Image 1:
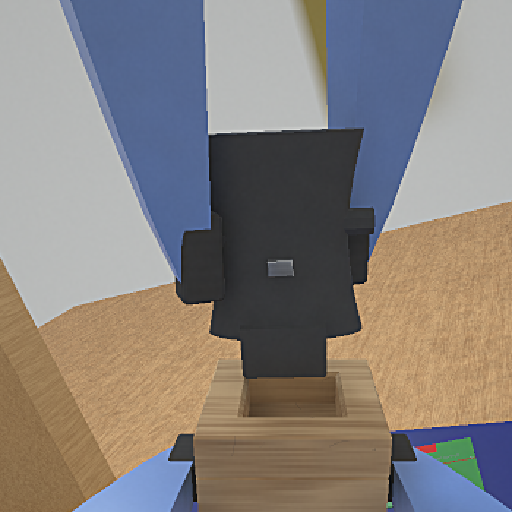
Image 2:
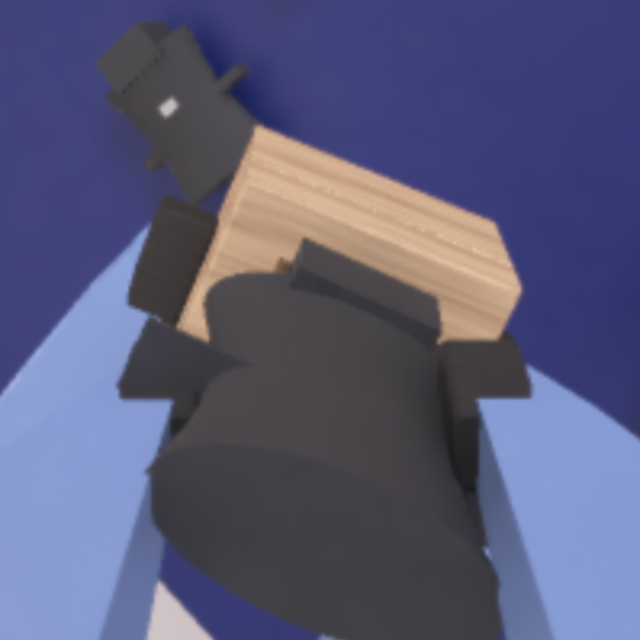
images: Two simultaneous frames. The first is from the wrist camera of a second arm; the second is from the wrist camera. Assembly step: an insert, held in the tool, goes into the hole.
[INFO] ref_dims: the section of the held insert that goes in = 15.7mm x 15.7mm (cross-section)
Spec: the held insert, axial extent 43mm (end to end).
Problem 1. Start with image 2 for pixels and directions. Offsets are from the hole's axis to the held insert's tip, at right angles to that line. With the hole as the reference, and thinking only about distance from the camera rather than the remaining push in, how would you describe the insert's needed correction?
Further from the camera
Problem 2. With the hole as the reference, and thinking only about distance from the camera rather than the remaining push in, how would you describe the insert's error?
Closer to the camera than the target
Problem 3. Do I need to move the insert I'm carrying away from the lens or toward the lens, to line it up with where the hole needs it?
I need to move it away from the lens.
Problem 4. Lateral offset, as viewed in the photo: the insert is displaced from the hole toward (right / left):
Right
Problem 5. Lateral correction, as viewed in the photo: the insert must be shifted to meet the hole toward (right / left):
Left
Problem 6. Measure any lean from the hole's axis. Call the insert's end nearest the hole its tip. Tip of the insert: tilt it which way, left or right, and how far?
2° to the left
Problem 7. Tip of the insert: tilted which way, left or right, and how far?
2° to the right
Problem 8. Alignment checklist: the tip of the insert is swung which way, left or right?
right
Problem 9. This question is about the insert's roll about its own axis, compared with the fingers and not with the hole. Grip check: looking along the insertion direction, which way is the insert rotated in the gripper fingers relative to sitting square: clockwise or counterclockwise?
Clockwise
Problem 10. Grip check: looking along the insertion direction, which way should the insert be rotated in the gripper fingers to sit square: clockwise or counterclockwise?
Counterclockwise
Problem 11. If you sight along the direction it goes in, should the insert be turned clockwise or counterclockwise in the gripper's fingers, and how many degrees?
Counterclockwise, 25 degrees
